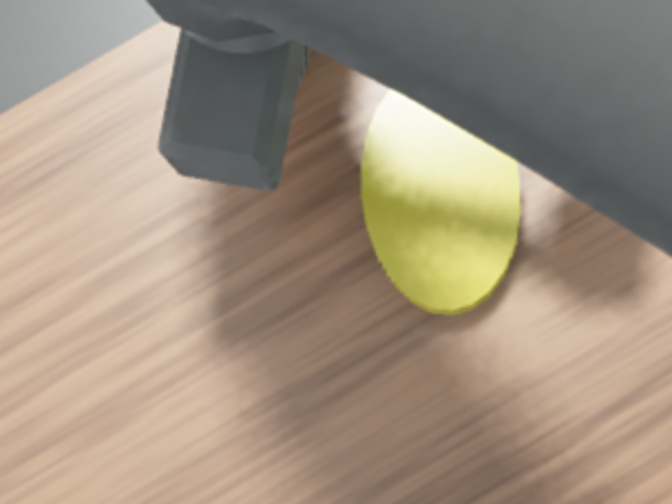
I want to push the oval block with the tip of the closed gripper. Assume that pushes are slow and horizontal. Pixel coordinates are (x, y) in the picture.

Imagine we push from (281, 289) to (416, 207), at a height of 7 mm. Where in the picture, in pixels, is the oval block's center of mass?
(441, 192)

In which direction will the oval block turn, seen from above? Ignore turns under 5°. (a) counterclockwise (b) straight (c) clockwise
b
